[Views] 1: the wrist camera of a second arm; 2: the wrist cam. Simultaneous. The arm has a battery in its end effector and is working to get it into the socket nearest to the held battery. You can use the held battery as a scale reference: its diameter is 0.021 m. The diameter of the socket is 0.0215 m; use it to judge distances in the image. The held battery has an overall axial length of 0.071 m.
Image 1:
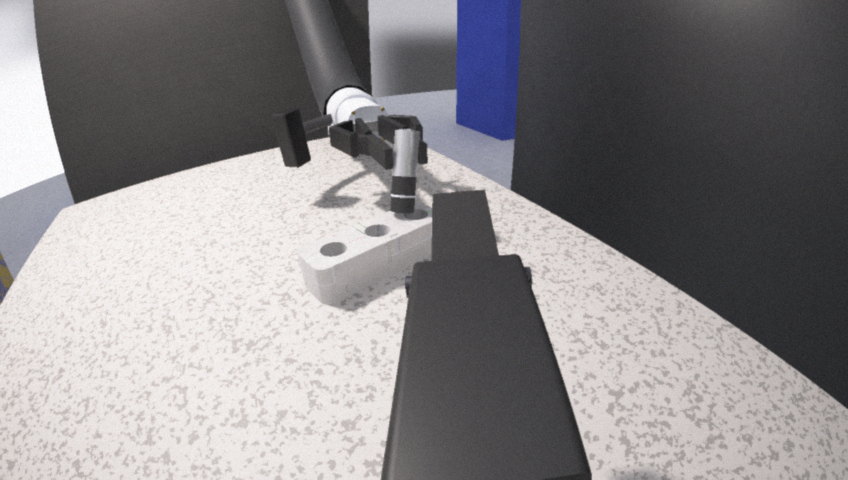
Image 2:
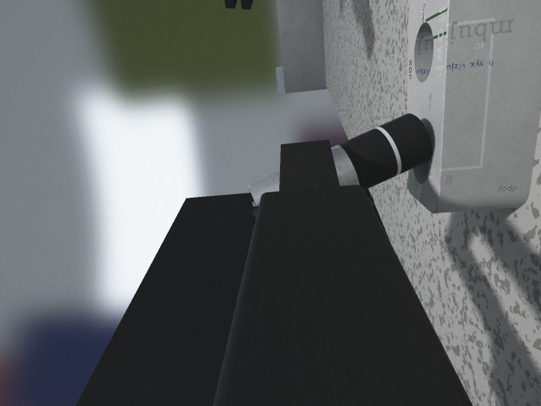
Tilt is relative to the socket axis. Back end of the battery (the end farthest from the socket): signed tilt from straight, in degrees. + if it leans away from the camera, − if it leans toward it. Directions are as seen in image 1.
20°
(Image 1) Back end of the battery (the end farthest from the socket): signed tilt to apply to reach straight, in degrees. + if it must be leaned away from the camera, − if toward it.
-20°
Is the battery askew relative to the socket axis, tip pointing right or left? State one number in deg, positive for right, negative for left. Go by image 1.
-6
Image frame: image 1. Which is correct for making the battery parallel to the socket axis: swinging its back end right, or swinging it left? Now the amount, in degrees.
Left, 6°
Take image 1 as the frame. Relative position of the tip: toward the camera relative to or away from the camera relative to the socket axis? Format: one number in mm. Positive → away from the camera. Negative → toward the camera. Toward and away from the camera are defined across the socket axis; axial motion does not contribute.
-2
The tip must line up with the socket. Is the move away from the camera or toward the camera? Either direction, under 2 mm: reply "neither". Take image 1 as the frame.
neither
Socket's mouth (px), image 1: (416, 214)
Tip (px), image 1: (402, 211)
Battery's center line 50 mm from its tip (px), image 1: (405, 154)
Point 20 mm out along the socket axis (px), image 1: (415, 193)
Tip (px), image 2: (417, 137)
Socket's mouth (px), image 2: (420, 159)
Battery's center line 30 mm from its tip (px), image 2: (349, 168)
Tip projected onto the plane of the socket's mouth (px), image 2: (426, 136)
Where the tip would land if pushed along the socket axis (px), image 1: (402, 215)
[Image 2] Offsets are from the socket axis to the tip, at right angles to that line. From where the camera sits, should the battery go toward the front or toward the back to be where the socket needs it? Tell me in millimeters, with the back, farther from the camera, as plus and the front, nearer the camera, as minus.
+8 mm
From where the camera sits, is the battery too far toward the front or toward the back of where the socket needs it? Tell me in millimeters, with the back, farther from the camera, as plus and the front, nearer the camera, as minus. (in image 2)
-8 mm
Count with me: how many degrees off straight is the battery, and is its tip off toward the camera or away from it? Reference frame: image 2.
9 degrees, away from the camera.
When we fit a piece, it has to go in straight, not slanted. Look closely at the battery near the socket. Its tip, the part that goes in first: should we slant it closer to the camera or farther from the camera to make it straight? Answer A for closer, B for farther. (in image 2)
A
